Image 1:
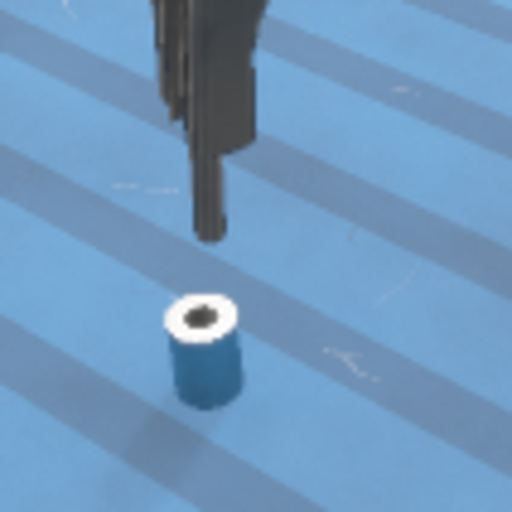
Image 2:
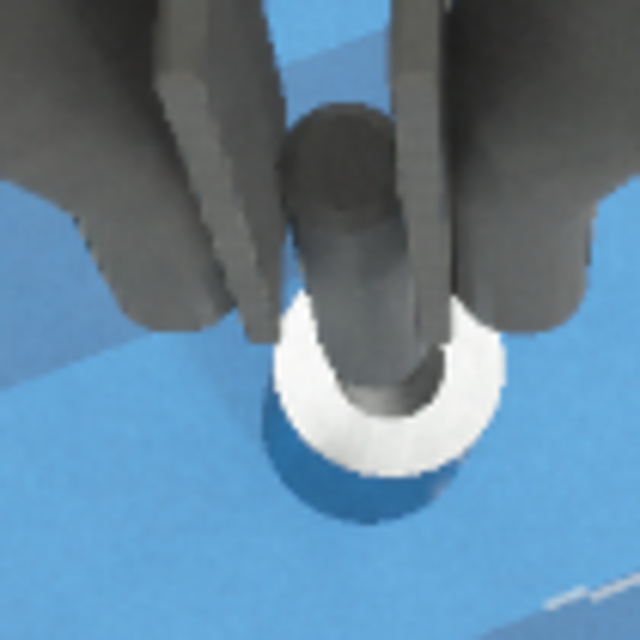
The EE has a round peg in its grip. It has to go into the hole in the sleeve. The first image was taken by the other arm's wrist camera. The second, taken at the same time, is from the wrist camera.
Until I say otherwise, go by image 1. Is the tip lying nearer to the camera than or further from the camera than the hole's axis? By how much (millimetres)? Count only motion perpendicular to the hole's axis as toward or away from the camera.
1.2 mm nearer
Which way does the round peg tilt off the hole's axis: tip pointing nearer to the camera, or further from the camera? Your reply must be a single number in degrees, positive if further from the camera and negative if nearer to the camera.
6
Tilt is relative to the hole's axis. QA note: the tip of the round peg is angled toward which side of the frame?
Left
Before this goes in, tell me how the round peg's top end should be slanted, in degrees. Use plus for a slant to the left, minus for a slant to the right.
+2°
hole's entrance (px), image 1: [201, 317]
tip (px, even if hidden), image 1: [210, 235]
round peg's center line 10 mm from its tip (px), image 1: [208, 190]
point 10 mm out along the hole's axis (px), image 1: [195, 271]
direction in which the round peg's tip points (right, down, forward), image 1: [-0.05, 0.76, 0.65]
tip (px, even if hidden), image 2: [374, 336]
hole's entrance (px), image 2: [389, 364]
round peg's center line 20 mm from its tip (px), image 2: [356, 232]
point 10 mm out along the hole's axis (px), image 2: [406, 322]
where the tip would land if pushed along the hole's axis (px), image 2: [347, 411]
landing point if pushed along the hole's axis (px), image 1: [220, 319]
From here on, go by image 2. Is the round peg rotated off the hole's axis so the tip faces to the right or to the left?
right
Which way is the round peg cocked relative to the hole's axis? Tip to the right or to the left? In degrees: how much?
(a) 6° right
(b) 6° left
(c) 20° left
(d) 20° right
a
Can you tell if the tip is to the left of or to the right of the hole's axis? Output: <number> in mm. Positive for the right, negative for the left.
-2.1
